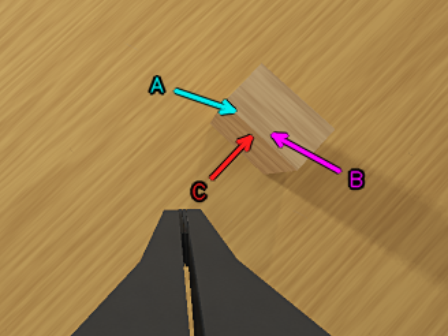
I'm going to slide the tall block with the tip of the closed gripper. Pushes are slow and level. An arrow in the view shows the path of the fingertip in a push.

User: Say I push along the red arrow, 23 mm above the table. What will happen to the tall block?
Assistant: It slides along with almost no turn.
